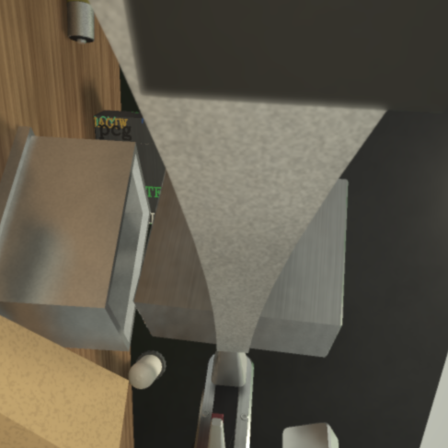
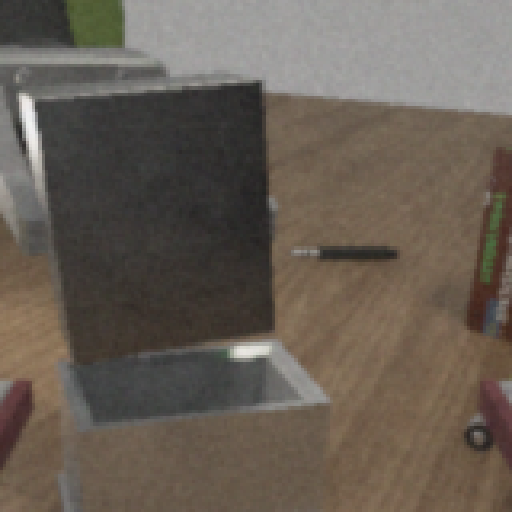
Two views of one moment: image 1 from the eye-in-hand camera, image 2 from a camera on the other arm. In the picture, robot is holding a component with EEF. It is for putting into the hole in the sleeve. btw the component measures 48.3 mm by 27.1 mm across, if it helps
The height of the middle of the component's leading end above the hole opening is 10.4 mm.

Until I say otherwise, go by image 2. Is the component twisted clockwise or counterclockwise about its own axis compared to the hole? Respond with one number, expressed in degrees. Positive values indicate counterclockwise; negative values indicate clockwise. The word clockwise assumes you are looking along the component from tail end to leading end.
0

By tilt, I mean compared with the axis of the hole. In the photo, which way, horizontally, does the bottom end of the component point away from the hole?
Right

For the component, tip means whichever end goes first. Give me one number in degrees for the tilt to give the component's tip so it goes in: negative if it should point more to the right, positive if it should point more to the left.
+5°

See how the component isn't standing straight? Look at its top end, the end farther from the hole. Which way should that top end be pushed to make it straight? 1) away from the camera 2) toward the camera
2

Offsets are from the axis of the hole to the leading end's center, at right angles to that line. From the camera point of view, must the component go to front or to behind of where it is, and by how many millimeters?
To front, 6.2 mm

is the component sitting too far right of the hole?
no

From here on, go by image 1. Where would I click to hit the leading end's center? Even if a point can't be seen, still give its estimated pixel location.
[158, 251]

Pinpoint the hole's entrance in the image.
[132, 250]

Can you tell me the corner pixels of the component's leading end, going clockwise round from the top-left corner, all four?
[166, 166], [177, 214], [151, 334], [132, 301]

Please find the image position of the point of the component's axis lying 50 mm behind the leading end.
[314, 267]

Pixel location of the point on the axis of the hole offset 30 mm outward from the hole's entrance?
[219, 255]

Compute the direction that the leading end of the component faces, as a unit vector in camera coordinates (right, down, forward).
[-0.99, -0.11, 0.10]

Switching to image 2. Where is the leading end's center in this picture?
[165, 331]

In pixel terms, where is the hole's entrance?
[189, 380]

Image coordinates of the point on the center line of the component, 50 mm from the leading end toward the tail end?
[141, 118]

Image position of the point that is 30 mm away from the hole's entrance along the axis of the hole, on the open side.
[189, 262]

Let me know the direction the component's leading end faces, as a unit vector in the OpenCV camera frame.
[0.06, 0.90, 0.43]

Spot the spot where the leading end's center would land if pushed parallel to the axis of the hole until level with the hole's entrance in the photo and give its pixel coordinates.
[165, 370]

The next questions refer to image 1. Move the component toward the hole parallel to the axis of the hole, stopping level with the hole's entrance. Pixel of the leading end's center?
[126, 249]
